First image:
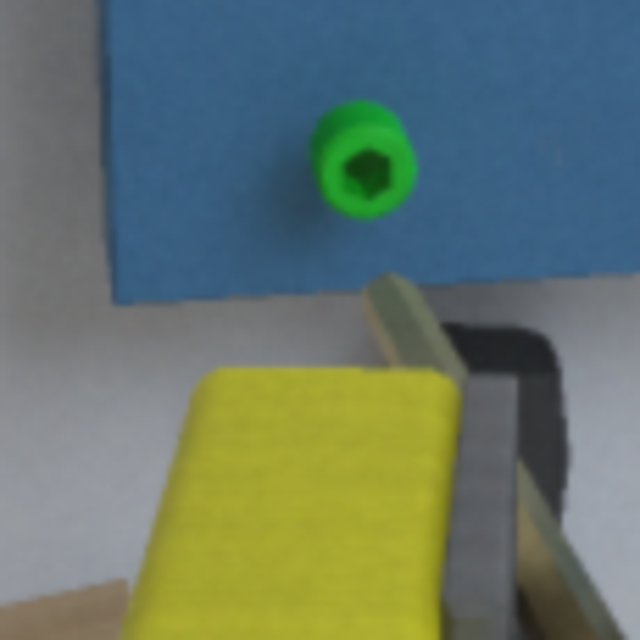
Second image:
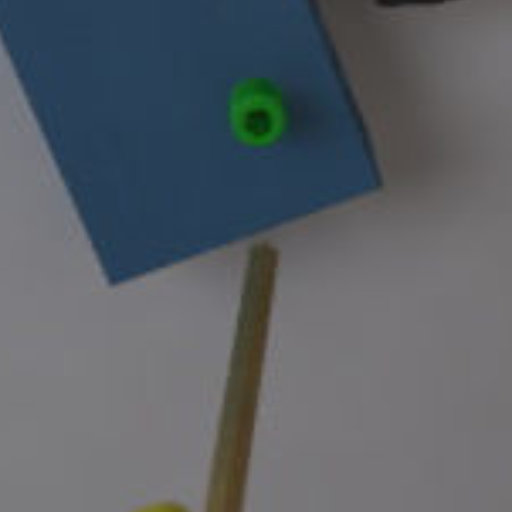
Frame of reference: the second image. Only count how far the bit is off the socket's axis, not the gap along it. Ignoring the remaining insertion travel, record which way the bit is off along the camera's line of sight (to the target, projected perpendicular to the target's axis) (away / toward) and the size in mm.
Away, 2.0 mm
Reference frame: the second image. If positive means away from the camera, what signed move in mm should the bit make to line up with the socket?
-2.0 mm
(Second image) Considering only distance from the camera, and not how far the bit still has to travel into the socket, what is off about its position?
It is too far from the camera
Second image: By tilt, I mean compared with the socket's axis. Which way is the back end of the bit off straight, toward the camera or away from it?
Away from the camera, by 3°.
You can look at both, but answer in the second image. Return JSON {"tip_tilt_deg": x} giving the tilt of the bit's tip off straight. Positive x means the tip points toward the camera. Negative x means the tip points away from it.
{"tip_tilt_deg": 3}
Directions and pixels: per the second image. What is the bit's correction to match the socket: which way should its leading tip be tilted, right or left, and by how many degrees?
Left, 9 degrees
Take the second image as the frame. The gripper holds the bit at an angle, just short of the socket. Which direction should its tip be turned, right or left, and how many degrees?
Left, 9 degrees
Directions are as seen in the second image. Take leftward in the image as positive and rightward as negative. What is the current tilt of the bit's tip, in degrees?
-9°
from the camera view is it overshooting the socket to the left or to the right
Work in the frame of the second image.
to the left
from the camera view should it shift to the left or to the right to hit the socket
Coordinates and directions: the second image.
to the right
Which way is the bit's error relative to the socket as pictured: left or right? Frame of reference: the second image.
Left
